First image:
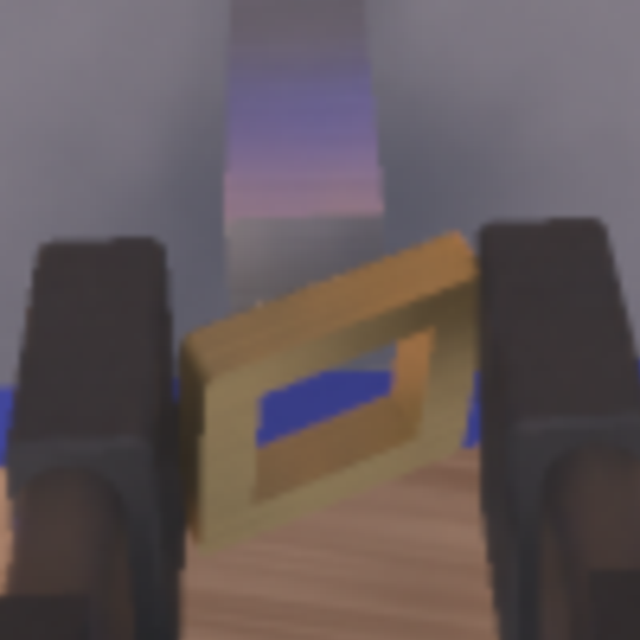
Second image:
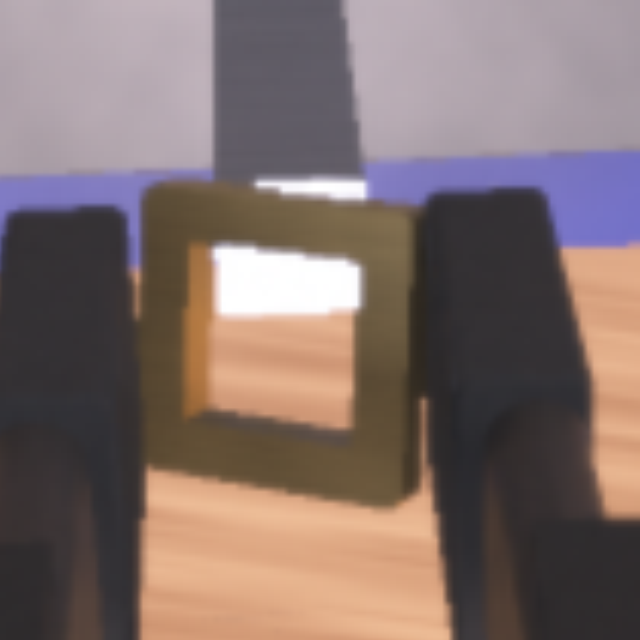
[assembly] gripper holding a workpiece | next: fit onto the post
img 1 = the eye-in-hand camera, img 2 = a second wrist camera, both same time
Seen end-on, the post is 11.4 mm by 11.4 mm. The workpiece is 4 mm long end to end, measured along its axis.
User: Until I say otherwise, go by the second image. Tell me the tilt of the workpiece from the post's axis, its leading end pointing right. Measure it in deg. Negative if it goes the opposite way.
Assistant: 25
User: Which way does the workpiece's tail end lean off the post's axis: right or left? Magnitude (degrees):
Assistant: 25 degrees left
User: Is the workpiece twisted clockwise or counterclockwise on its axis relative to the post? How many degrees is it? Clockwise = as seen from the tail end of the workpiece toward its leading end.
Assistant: 0 degrees
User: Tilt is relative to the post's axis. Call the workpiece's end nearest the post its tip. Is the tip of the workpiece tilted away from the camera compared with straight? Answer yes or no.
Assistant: yes
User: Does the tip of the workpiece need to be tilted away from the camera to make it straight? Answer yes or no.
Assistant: no
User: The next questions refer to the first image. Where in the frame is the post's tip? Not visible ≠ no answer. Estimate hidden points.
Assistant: (307, 283)
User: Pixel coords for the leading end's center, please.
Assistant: (314, 372)
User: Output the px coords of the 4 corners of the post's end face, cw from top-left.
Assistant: (224, 219), (383, 212), (387, 346), (232, 353)
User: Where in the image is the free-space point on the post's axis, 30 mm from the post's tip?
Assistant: (316, 552)
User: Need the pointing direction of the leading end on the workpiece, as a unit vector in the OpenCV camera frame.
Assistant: [-0.45, -0.63, 0.64]
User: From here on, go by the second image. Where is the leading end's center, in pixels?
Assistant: (292, 332)
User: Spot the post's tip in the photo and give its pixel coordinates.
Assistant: (292, 248)
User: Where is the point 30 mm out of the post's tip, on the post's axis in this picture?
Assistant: (306, 494)
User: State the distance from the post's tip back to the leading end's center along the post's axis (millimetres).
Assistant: 11.2
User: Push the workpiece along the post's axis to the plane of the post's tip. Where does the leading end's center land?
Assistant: (288, 249)
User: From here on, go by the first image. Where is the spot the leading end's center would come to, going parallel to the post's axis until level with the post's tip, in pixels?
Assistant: (311, 281)
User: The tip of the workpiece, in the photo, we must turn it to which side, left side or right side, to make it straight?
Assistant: right
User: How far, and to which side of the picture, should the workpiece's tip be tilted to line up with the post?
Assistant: 25° to the right
